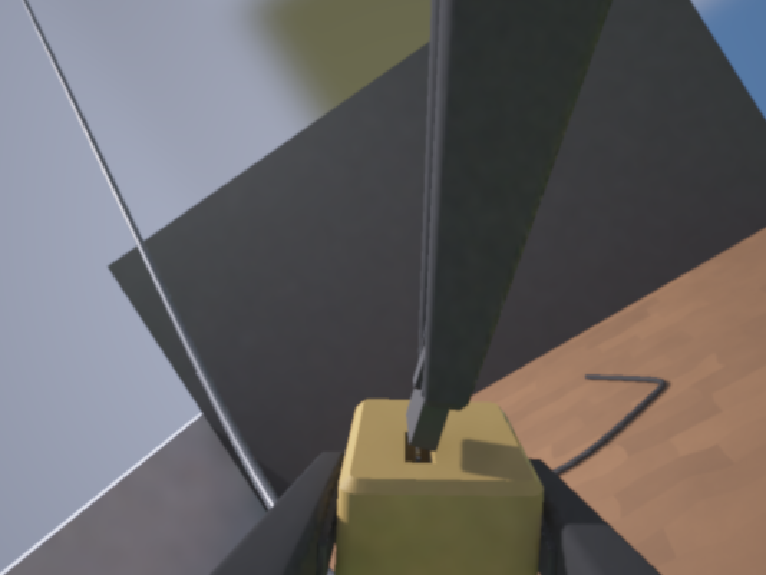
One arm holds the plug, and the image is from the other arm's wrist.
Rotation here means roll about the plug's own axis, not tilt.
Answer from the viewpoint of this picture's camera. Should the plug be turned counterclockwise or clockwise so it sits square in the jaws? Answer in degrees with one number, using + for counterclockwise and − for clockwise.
-3
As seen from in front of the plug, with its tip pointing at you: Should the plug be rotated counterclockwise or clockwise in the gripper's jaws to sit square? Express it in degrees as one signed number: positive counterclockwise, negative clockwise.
3
